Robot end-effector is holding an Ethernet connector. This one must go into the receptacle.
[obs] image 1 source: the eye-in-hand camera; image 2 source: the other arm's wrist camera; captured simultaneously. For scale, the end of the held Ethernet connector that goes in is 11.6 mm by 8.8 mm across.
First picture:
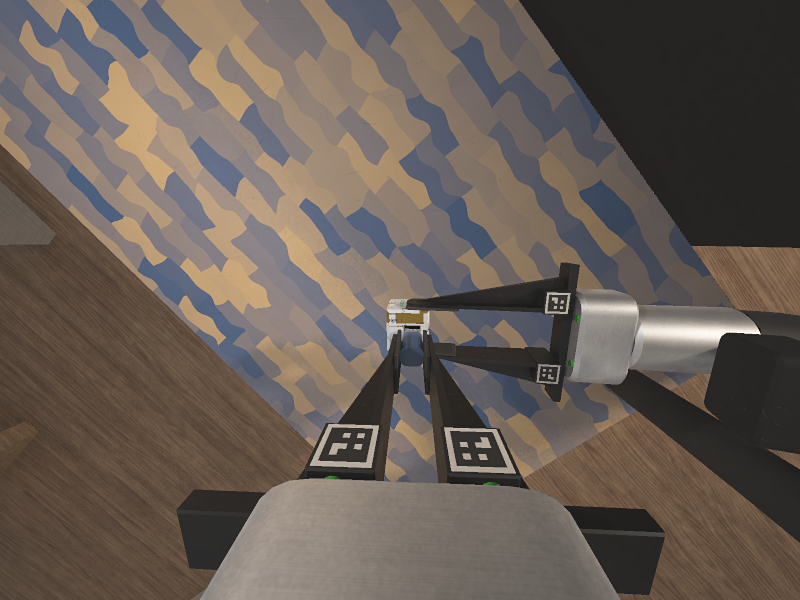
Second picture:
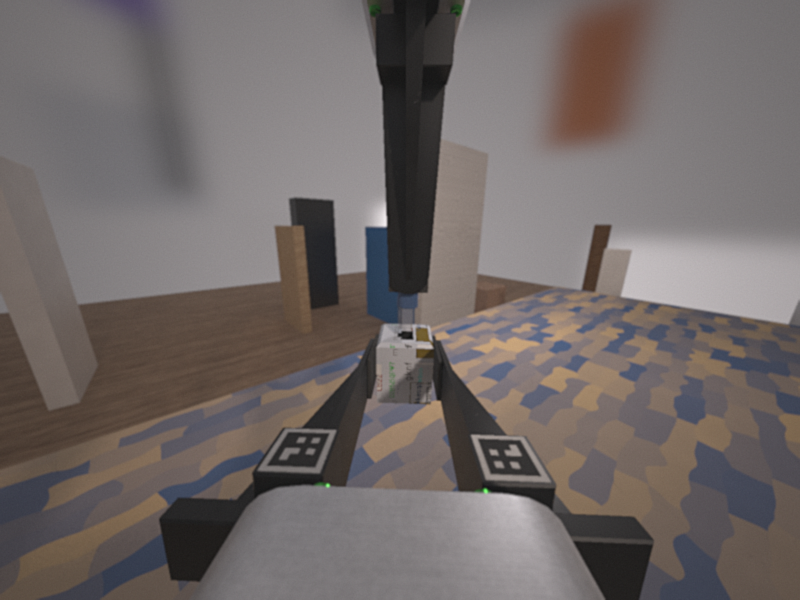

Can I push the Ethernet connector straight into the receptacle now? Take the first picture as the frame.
Yes. It's lined up and straight, so slide it straight in.
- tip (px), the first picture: (412,332)
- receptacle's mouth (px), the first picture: (412,330)
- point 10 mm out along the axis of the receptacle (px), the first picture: (412,334)
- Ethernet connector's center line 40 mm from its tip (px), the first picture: (411,354)
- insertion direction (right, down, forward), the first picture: [0.05, -0.21, 0.98]
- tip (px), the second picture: (407,327)
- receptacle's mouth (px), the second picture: (407,335)
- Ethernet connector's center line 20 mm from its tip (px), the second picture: (407,297)
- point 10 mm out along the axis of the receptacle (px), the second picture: (407,320)
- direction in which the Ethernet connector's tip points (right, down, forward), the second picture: [-0.02, 0.96, 0.29]
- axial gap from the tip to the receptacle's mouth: 5.3 mm
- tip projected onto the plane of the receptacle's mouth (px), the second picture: (407,335)
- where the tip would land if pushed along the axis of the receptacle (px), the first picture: (412,330)
